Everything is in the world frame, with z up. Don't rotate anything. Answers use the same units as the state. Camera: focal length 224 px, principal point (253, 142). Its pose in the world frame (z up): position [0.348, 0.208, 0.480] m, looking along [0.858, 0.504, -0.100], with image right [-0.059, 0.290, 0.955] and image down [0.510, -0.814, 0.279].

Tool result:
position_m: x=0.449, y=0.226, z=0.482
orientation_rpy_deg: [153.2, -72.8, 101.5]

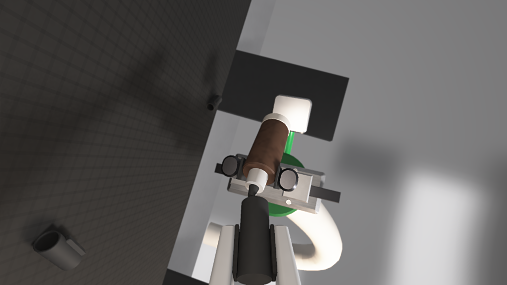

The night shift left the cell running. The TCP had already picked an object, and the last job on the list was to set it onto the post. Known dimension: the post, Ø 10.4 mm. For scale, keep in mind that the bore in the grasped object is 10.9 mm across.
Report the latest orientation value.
[153.2, -72.8, 101.5]

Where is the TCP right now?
x=0.449, y=0.226, z=0.482
